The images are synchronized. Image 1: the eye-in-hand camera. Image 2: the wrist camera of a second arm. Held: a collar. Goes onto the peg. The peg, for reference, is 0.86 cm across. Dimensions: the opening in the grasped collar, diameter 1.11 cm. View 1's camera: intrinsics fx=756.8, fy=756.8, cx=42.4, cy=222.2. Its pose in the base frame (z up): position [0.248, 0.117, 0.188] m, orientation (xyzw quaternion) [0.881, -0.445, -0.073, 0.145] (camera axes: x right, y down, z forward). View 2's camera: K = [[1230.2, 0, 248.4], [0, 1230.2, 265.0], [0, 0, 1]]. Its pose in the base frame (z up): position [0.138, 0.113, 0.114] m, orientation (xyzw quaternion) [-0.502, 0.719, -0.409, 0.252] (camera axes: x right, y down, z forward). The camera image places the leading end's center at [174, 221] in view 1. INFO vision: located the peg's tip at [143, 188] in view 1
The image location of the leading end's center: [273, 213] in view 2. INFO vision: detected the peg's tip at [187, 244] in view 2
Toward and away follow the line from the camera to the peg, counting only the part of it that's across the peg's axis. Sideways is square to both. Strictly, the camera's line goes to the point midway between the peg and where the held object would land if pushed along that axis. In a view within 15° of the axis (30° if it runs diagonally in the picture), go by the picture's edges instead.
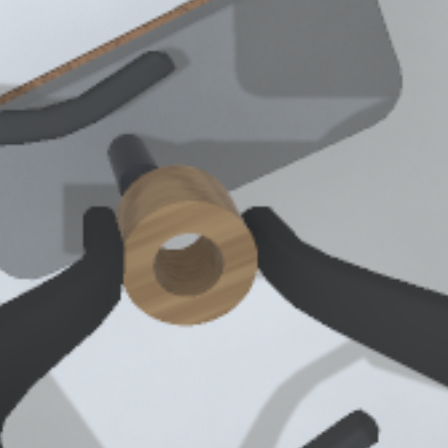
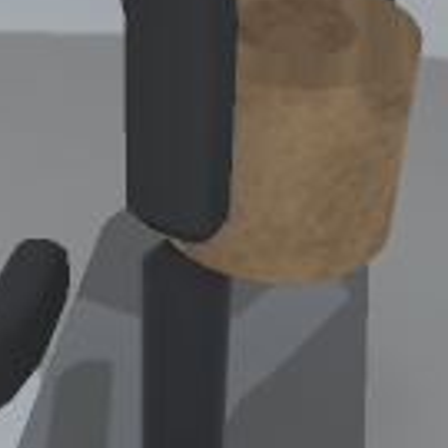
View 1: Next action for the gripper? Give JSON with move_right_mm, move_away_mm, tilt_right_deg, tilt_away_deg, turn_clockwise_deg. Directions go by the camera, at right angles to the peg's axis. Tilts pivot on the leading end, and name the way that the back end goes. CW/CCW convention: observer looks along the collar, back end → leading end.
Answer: {"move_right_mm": -2.5, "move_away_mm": -7.6, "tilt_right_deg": 4, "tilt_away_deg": -2, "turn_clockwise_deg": 0}
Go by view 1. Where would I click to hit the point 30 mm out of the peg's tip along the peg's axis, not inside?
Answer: [169, 245]
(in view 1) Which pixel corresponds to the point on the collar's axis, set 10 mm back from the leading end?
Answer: [181, 243]
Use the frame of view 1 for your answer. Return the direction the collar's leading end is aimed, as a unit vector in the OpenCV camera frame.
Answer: [0.05, -0.37, 0.93]
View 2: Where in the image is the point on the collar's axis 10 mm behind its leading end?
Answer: [282, 119]
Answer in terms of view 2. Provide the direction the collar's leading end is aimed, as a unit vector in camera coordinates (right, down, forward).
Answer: [-0.07, 0.80, 0.59]
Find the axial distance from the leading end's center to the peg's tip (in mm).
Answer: 2.5
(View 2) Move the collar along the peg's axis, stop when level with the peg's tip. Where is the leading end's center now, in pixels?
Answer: [271, 237]
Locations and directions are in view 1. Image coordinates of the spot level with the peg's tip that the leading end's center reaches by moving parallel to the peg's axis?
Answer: [172, 217]
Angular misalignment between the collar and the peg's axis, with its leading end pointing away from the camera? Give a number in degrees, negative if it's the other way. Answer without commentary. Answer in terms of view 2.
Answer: 3.9
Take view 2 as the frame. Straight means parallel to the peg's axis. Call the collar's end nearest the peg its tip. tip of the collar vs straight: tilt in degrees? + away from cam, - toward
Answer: +3.9°
